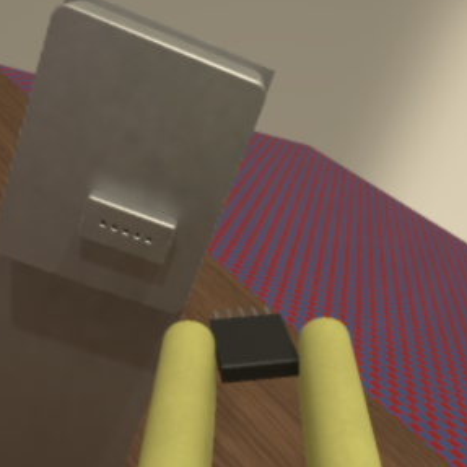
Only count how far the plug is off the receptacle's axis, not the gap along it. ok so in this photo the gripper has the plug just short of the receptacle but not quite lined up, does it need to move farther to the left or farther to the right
farther to the left
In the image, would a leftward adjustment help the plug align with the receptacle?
Yes
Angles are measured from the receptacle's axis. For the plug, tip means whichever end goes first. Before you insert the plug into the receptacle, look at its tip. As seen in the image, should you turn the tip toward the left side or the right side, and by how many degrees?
The right side, 7.9 degrees
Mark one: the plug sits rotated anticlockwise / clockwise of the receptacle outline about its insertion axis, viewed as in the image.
anticlockwise
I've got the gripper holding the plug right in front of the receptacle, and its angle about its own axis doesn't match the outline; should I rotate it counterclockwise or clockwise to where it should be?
Rotate it 22.7° clockwise.
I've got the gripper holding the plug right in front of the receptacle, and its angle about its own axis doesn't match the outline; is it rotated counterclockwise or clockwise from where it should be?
It's rotated 22.7° counterclockwise from where it should be.
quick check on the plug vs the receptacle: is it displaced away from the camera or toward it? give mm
away from the camera, 5.9 mm
